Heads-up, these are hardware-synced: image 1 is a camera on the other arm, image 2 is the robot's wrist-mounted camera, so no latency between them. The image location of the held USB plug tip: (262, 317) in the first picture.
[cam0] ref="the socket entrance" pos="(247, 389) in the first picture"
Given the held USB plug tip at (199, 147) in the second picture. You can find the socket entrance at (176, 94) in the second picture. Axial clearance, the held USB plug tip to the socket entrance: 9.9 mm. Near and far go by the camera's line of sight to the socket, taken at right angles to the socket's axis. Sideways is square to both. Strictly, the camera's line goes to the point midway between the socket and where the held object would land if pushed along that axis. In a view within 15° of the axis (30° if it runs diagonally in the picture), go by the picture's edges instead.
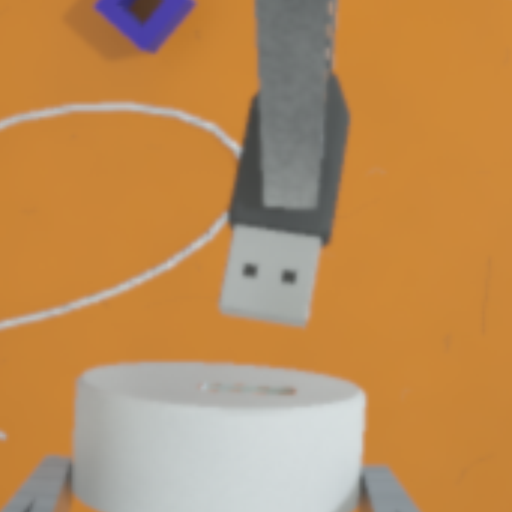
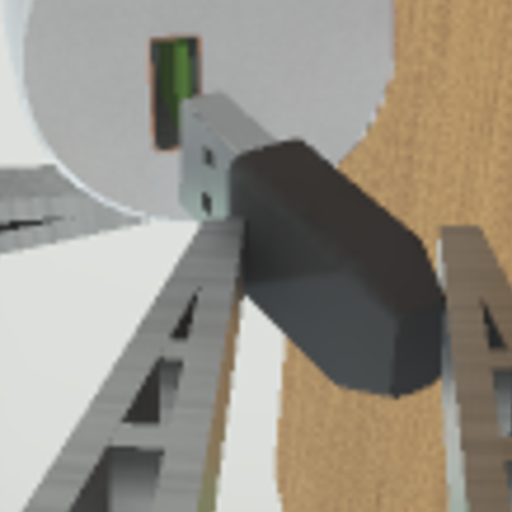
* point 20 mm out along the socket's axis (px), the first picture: (255, 243)
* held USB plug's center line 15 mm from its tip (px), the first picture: (282, 214)
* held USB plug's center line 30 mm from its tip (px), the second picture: (375, 310)
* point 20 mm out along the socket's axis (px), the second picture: (216, 179)
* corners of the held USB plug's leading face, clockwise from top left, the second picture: (180, 98), (222, 89), (218, 193), (177, 203)
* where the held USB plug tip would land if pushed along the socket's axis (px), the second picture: (181, 107)
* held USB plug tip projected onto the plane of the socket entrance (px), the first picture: (258, 389)
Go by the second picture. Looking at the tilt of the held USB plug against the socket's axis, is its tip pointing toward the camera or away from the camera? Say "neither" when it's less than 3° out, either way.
toward
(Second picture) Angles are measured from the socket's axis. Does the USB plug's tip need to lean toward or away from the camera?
It needs to lean away from the camera.
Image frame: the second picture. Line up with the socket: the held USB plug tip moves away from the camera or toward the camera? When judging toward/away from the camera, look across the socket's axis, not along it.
toward
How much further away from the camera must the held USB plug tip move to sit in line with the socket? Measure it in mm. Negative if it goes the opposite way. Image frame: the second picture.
-1.5
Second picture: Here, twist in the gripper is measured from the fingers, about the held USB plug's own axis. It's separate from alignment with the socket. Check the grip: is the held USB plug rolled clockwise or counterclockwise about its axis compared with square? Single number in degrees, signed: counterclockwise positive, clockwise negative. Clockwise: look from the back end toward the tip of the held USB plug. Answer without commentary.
-2
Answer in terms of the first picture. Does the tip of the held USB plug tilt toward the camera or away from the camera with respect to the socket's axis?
toward
